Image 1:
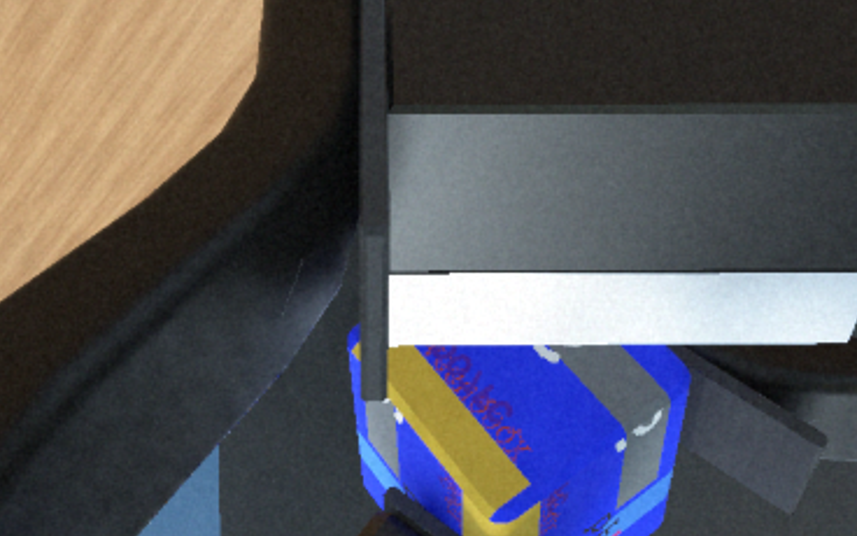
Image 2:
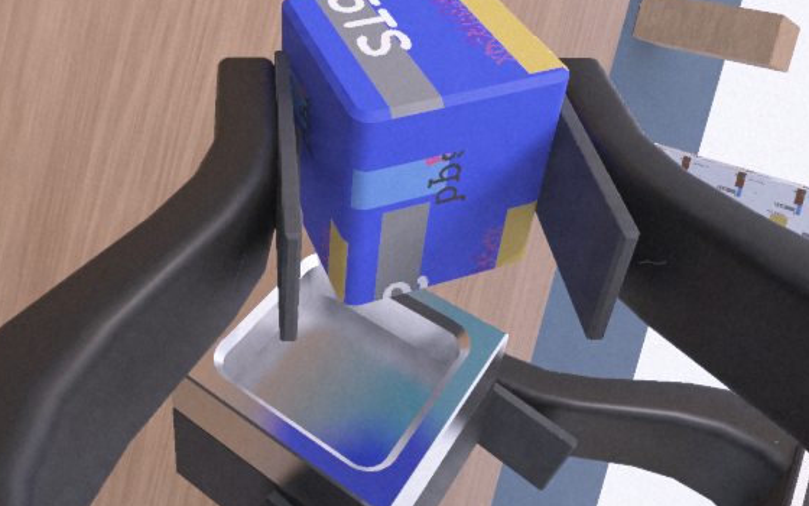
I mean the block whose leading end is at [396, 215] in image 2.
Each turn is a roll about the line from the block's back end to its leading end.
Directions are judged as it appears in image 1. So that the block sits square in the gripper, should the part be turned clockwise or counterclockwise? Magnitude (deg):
Counterclockwise, 17°
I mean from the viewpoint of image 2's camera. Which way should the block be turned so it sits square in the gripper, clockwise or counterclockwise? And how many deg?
Clockwise, 17°
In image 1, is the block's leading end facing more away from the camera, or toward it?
Toward
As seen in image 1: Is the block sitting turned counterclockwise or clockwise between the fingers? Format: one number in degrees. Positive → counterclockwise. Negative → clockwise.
-17
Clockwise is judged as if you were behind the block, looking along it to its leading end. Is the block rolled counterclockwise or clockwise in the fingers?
Counterclockwise
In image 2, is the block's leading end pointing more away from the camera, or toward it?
Away
